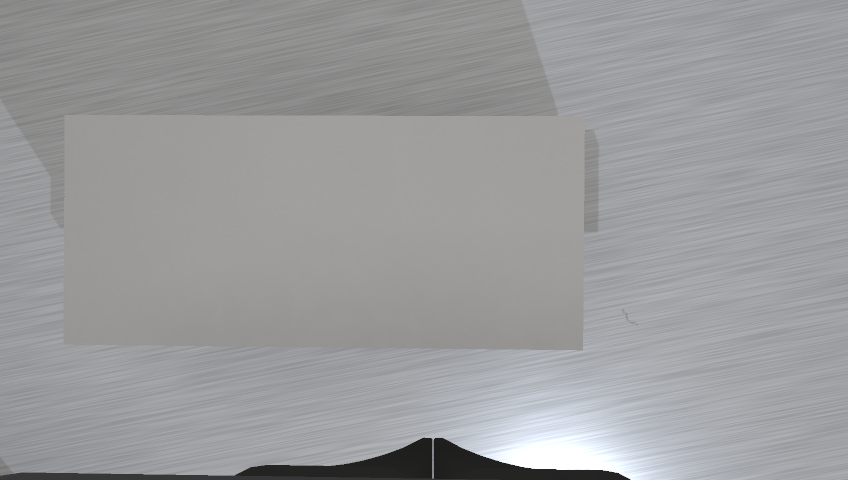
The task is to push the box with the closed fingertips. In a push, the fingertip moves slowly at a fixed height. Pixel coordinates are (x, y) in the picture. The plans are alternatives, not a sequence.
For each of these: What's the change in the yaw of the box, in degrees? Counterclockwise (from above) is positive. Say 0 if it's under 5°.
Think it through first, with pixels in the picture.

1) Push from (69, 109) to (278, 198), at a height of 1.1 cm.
Center of mass: (346, 233)
The line of the push goes through the center of mass.
That leaves almost no lever to turn it.
Answer: 0

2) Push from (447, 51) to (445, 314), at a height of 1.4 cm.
Center of mass: (346, 233)
Looking along the push, its line passes 2.3 cm left of the center of mass.
Pushing on the left turns it clockwise.
Answer: -41

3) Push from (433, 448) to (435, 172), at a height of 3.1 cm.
Center of mass: (346, 233)
Looking along the push, its line passes 2.0 cm right of the center of mass.
Pushing on the right turns it counterclockwise.
Answer: 37
